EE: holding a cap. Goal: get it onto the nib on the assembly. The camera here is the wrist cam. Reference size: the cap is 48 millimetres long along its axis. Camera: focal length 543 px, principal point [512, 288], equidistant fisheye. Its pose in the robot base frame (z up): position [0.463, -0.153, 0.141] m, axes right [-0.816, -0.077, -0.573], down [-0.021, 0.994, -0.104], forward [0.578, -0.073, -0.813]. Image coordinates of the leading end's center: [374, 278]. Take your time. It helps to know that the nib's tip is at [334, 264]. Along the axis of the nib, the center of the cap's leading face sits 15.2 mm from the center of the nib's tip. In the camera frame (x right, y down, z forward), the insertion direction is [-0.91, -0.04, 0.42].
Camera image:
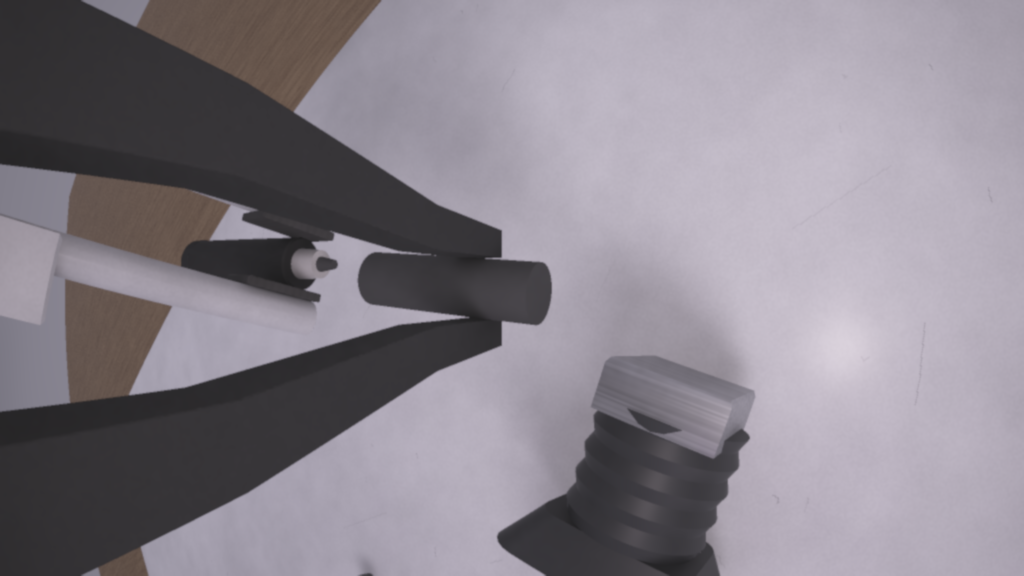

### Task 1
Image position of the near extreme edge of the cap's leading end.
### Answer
[356, 278]

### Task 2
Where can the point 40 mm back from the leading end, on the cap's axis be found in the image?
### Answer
[509, 290]

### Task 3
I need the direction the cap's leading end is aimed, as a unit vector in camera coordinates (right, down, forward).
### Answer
[-0.89, -0.08, 0.45]

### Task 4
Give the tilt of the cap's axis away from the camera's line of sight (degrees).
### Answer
49°

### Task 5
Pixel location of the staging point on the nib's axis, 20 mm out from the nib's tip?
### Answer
[390, 265]

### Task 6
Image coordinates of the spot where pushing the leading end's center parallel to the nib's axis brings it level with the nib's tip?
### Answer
[333, 276]

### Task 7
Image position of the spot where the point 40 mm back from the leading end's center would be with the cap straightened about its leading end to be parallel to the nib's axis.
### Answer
[512, 283]

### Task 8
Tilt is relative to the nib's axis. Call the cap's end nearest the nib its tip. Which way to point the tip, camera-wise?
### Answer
Toward the camera.

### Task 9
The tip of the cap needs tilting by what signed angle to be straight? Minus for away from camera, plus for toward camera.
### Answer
+2°

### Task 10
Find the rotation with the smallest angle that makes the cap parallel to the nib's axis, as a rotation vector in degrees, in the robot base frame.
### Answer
[0, -2, 2]

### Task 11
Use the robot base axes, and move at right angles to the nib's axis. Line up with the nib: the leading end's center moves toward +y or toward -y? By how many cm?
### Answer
-y, 0.35 cm

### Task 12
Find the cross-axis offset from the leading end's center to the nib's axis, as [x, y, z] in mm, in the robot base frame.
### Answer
[0.0, -3.5, 0.1]

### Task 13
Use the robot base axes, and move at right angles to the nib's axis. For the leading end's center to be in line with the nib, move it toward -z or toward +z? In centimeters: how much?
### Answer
+z, 0.01 cm

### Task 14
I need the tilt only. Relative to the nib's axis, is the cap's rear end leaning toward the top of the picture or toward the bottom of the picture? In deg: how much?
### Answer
down, 2°

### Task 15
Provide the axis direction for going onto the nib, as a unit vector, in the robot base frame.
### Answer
[0.98, 0.00, 0.18]
